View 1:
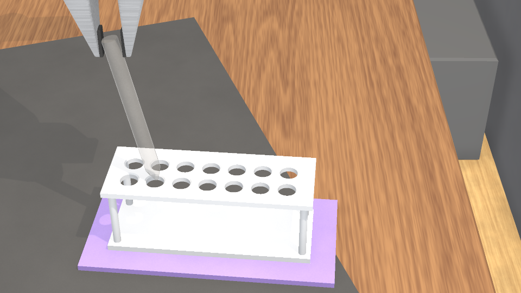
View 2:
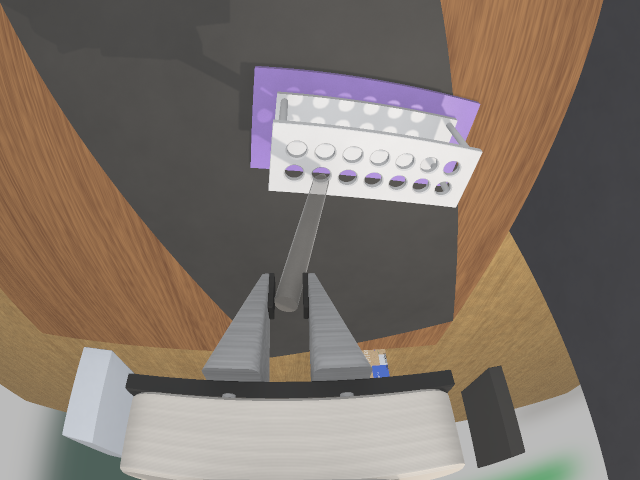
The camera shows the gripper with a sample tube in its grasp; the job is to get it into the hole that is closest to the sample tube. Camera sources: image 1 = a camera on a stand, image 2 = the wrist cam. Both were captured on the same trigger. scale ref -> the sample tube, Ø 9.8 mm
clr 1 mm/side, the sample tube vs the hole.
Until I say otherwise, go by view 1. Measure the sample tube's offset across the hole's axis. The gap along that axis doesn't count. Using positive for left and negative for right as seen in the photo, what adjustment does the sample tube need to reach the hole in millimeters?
+1.2 mm
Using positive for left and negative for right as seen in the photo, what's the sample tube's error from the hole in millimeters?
-1.2 mm
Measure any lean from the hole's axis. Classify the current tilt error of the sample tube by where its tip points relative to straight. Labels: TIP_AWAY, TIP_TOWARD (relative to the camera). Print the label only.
TIP_TOWARD
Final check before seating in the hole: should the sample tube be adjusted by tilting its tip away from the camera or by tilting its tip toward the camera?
It should be adjusted by tilting its tip 6.3° away from the camera.
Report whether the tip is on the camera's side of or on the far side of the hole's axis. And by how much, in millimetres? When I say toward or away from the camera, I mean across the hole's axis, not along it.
0.9 mm to the far side
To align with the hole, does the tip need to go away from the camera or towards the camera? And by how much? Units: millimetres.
0.9 mm towards
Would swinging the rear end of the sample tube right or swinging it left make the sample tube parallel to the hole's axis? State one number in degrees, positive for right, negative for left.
11.3
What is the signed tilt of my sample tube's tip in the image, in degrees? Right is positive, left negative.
11.3°
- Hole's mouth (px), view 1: (154, 180)
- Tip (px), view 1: (156, 179)
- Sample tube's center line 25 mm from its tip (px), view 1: (145, 147)
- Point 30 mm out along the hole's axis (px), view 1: (151, 143)
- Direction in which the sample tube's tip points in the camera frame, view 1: [0.21, 0.82, 0.53]
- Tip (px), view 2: (323, 174)
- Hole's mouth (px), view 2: (321, 175)
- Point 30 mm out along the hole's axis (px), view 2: (324, 207)
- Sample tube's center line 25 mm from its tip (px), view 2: (316, 197)
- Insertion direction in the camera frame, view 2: [-0.05, -0.72, 0.69]
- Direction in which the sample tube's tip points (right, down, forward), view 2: [0.15, -0.65, 0.75]
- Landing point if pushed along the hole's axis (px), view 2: (323, 174)
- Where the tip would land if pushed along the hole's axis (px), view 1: (156, 179)
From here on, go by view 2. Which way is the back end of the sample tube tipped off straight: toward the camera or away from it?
The back end is tipped toward the camera.
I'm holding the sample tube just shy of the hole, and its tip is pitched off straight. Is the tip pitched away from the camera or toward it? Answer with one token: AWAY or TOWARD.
AWAY
